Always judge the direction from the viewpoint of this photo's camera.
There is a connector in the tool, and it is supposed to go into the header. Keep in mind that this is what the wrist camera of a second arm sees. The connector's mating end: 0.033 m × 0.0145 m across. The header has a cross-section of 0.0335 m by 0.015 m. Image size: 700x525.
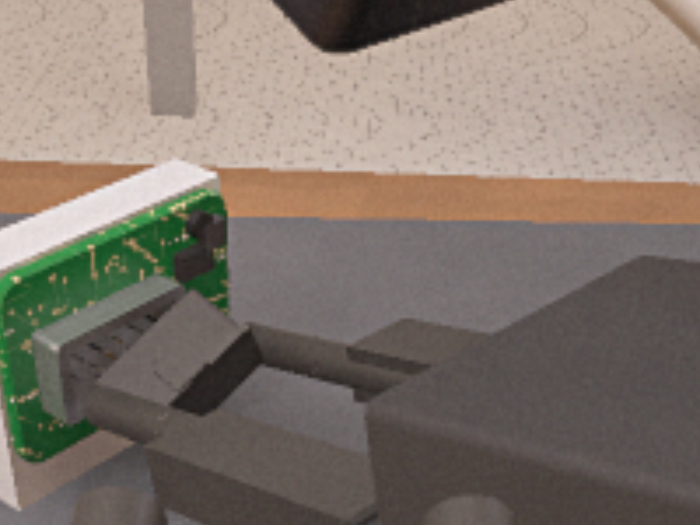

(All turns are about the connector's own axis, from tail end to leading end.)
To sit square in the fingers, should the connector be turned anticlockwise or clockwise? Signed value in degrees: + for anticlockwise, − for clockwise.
-29.4
